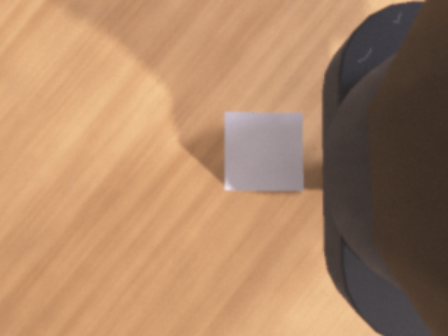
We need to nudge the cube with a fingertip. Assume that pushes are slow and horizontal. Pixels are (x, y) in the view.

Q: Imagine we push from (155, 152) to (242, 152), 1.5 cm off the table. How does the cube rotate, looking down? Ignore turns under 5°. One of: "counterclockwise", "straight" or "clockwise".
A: straight
